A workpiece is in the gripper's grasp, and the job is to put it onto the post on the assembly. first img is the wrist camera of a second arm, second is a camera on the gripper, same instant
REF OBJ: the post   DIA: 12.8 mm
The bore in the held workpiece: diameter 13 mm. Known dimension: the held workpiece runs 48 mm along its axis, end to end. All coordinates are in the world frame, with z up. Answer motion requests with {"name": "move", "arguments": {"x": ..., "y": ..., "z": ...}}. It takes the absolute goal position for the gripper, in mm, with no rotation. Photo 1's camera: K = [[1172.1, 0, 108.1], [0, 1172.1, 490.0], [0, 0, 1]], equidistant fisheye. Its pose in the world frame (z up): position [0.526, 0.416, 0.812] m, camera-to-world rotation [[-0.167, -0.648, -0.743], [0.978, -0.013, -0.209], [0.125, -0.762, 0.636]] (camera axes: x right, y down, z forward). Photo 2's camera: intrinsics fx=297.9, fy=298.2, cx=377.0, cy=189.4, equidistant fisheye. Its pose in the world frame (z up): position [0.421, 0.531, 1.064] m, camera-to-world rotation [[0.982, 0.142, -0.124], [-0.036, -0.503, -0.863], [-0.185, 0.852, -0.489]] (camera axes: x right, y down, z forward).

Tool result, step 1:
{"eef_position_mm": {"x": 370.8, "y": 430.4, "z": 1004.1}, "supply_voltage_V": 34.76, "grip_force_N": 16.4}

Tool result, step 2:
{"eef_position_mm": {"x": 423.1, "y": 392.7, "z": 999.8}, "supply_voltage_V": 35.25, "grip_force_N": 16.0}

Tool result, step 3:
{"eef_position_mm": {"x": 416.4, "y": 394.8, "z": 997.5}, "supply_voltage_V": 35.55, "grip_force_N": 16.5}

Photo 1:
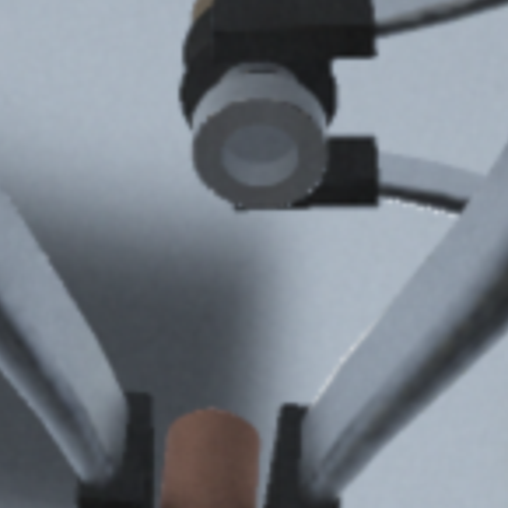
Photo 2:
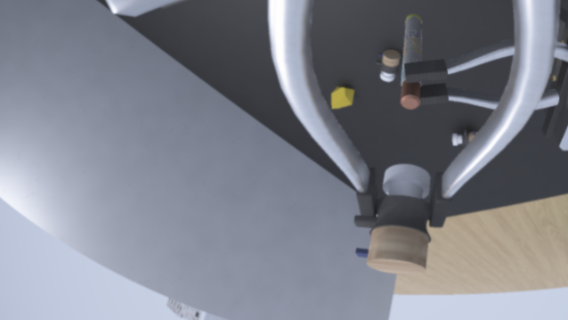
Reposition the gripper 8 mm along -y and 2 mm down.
{"name": "move", "arguments": {"x": 416.4, "y": 386.8, "z": 995.5}}

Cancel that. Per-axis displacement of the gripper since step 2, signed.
{"x": -6.7, "y": 2.1, "z": -2.3}

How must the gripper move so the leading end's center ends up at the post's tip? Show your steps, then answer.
Now at {"x": 416.4, "y": 394.8, "z": 997.5}
Move by {"x": -5.4, "y": -4.8, "z": -59.3}
x: 416.4 - 5.4 = 411.0
y: 394.8 - 4.8 = 390.0
z: 997.5 - 59.3 = 938.2
Answer: {"name": "move", "arguments": {"x": 411.0, "y": 390.0, "z": 938.2}}
